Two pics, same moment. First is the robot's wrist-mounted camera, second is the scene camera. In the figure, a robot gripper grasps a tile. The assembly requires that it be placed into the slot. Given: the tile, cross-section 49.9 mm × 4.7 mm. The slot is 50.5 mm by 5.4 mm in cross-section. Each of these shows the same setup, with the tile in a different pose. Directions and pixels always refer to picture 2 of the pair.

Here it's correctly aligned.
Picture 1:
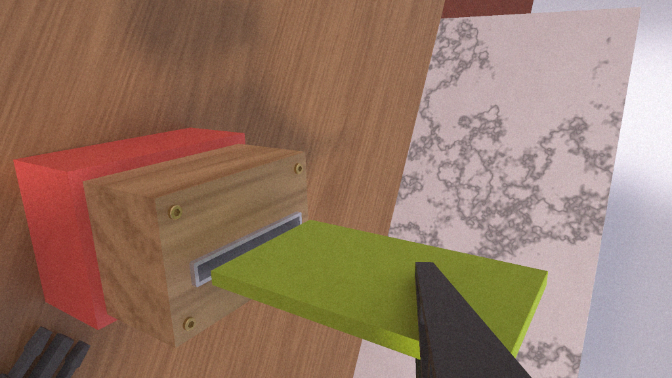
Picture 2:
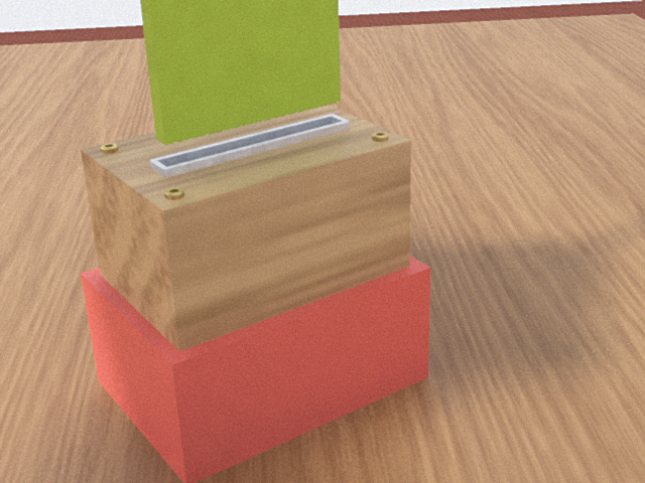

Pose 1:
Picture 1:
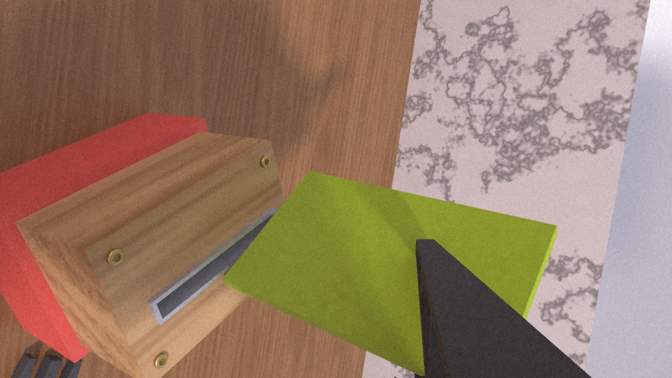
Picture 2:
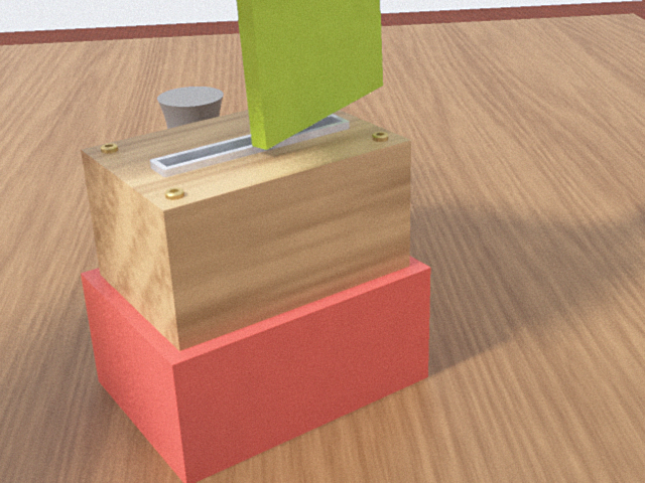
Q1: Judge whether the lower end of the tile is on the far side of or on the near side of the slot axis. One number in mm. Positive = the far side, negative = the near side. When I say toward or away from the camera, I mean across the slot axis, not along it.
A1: 11.6
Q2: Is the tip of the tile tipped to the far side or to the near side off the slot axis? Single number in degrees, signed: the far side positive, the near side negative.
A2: 3
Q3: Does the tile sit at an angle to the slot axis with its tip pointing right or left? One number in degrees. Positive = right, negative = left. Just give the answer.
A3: 2
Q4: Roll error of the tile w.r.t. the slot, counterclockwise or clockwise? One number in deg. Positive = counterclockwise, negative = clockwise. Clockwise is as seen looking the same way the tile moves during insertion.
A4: 18
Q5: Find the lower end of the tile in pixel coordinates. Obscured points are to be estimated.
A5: [321, 114]
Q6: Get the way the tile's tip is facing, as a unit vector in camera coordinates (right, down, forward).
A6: [0.07, 0.87, 0.49]
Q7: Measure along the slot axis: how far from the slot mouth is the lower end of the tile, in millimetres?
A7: 1.8 mm

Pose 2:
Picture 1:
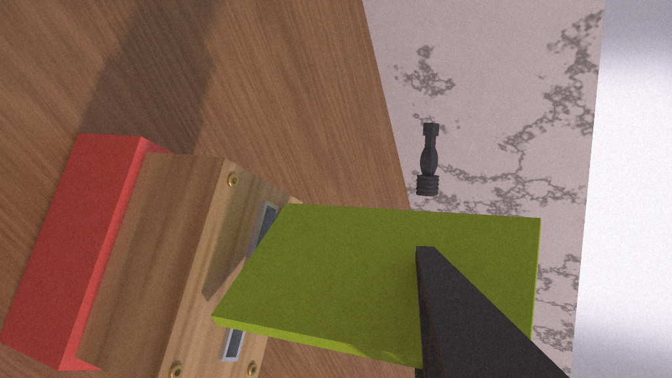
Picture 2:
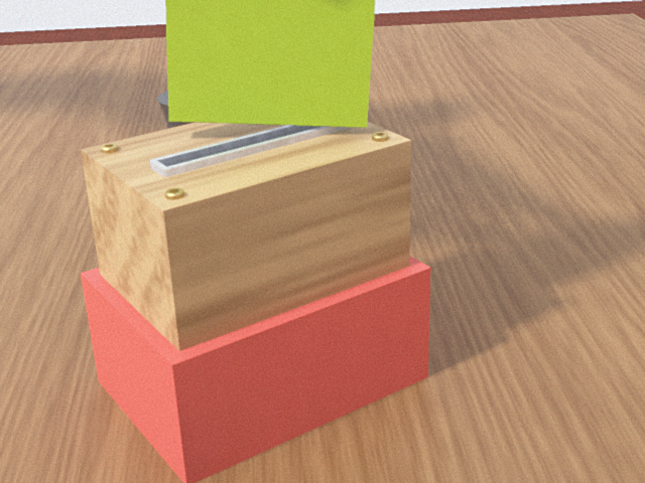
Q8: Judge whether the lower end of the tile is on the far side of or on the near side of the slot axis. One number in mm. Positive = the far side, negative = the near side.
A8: 7.1
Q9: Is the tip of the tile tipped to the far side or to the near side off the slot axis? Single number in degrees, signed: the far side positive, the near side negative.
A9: 0
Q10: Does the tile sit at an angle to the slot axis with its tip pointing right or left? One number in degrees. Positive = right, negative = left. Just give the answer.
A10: -4
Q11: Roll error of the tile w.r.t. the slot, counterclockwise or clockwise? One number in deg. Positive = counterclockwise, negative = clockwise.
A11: -33
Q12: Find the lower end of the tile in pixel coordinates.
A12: [268, 121]
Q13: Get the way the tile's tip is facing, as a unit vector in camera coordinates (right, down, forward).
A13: [-0.04, 0.90, 0.44]
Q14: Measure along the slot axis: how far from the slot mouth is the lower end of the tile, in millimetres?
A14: 2.0 mm

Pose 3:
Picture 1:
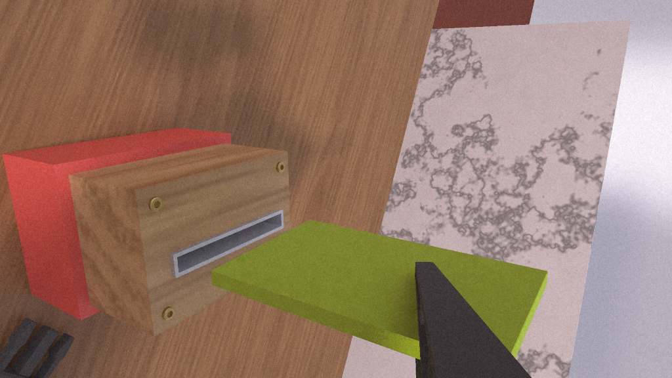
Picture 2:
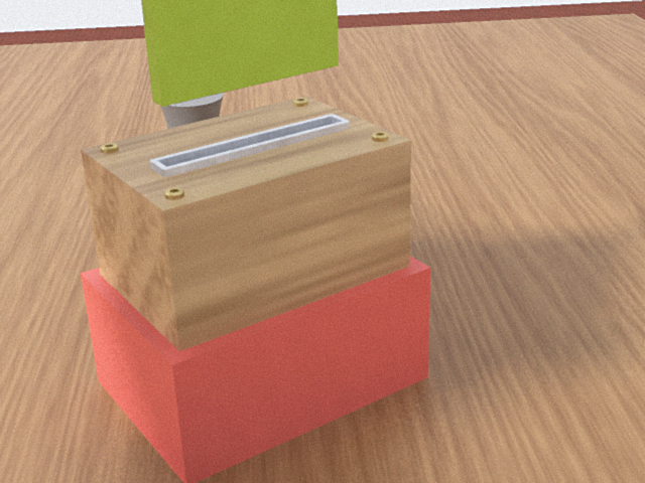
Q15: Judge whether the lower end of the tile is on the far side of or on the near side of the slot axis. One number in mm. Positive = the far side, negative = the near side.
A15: 0.0
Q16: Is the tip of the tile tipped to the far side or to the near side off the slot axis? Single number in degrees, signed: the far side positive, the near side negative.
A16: 0
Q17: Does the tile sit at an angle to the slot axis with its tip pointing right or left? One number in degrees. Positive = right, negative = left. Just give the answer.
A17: 0
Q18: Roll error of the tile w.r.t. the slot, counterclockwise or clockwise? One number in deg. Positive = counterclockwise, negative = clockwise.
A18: 1
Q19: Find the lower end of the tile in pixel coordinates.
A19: [250, 83]
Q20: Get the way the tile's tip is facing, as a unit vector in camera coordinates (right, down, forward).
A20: [0.03, 0.89, 0.45]
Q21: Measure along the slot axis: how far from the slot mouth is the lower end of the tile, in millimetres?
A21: 14.5 mm
